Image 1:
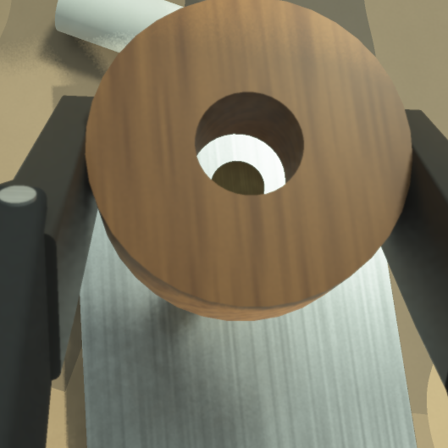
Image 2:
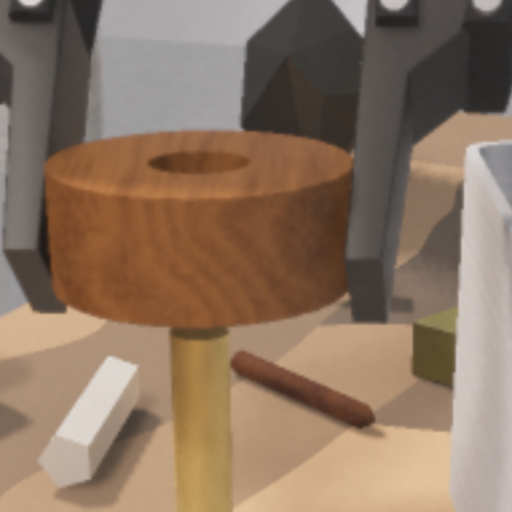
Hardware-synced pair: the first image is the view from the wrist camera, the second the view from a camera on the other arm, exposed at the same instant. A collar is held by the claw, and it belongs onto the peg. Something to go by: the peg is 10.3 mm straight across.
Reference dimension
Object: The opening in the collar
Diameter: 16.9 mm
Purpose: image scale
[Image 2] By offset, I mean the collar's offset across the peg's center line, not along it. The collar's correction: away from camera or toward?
Toward the camera.
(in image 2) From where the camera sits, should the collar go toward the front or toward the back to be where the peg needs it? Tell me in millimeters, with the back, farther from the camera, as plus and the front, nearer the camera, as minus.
-0.8 mm
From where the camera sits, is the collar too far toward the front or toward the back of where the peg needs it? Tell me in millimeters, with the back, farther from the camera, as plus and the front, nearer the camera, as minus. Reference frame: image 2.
+0.8 mm
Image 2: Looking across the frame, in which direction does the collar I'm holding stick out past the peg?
To the right.
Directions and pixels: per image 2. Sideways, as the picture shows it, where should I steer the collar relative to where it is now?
Further left
